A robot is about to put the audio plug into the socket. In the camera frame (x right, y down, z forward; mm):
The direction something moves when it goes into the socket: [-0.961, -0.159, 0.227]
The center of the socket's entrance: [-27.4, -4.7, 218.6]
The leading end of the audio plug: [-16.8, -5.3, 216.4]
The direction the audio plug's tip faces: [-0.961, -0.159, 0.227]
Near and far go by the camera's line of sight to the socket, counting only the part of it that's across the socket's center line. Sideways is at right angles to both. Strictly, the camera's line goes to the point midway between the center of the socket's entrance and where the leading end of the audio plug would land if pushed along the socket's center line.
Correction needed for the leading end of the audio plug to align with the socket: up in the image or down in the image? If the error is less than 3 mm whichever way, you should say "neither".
neither

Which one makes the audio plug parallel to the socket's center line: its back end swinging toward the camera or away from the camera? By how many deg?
0°

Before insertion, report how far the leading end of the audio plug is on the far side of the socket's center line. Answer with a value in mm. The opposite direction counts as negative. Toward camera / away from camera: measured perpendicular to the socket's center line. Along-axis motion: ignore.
0.3
